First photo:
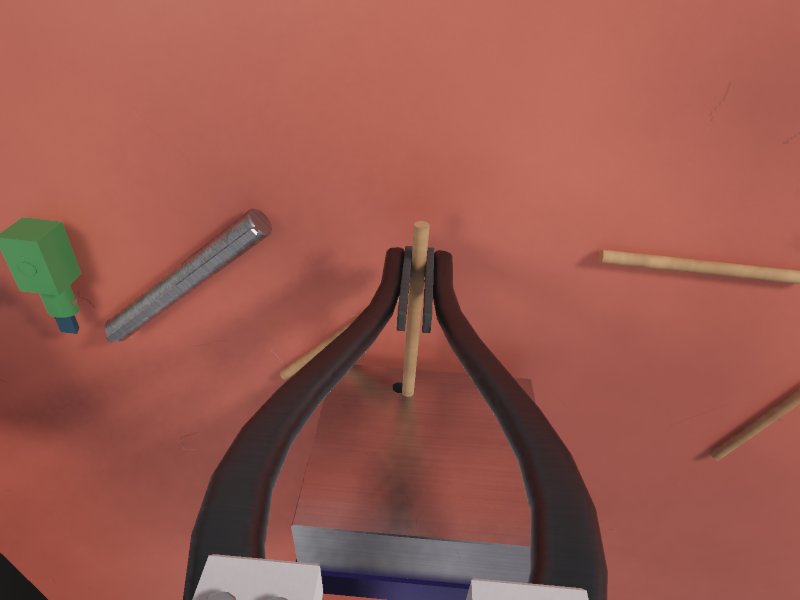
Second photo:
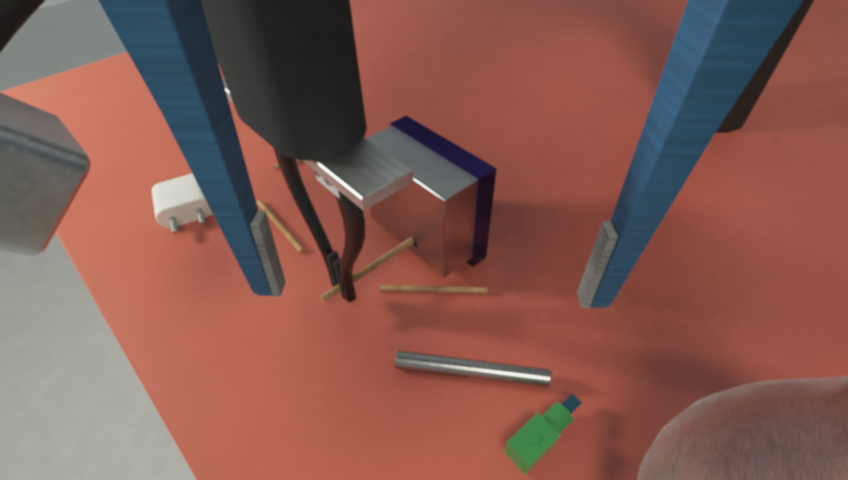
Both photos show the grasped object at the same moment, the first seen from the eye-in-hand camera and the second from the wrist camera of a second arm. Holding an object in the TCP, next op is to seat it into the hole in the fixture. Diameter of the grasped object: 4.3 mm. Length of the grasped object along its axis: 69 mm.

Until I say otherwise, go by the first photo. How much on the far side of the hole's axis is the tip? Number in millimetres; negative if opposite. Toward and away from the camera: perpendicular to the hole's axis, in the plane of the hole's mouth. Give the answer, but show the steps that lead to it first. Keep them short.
The first photo: tip at (407, 392), hole at (399, 387)
The second photo: tip at (412, 240), hole at (415, 244)
Let g be the gap along the axis, d the offset away from the first photo's camera, and s the offset to the right in the first photo
s ≈ 3.2 mm
In the first photo it looks -1.4 mm out along the axis: 0.67 g + 0.74 d - 0.01 s = -1.4
In the second photo it looks 0.2 mm out along the axis: 0.9 g + 0.34 d + 0.26 s = 0.2
Solving: g = 0.0 mm, d = -1.8 mm
=> -1.8
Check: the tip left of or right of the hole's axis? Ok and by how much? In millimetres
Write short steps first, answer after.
Tip at (407, 392), hole at (399, 387)
Gap along the axis ≈ 0.1 mm
Pushed straight in, it lands at (407, 392)
Its miss has a component of 8.8 px right
Scale that way ≈ 2.74 px/mm
Offset = 8.8 / 2.74 = 3.2 mm
=> right, 3.2 mm
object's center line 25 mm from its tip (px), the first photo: (412, 341)
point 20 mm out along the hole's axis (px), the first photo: (401, 347)
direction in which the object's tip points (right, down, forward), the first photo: [-0.05, 0.79, 0.61]
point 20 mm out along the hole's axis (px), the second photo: (391, 260)
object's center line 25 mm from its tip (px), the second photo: (381, 260)
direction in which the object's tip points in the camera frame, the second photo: [0.75, -0.50, 0.44]
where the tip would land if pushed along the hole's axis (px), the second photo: (412, 240)
